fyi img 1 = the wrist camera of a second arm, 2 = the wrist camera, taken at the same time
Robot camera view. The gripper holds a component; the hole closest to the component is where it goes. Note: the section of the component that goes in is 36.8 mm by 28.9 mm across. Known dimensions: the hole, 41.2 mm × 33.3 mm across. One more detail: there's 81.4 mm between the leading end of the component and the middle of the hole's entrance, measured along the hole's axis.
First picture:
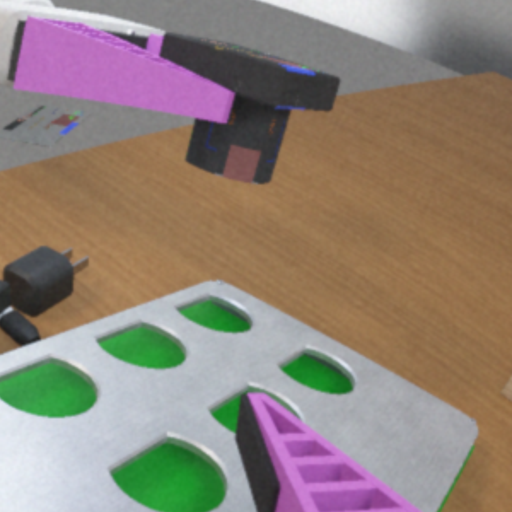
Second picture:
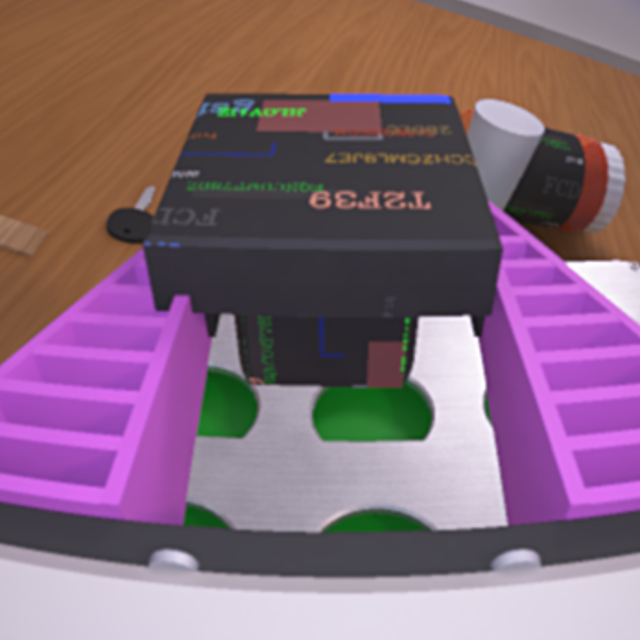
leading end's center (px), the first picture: x=226, y=167
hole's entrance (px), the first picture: x=141, y=341
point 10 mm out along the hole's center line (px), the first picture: x=147, y=321
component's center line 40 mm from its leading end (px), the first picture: x=252, y=70
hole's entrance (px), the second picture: x=377, y=564
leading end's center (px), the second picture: x=326, y=349
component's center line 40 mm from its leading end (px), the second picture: x=326, y=187
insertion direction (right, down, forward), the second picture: [-0.01, 0.88, 0.47]
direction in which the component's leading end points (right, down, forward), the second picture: [-0.01, 0.88, 0.47]
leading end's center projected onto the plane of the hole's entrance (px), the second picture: x=328, y=539
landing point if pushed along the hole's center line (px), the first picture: x=176, y=342

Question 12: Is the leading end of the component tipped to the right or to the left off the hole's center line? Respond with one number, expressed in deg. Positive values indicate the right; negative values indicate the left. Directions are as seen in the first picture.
0

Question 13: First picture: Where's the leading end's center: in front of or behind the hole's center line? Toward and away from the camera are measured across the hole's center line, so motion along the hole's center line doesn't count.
behind

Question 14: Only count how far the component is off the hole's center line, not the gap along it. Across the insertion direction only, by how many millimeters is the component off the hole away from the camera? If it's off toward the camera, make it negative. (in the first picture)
+7.9 mm

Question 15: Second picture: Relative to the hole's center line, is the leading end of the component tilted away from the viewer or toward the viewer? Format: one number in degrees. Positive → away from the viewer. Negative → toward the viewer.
0
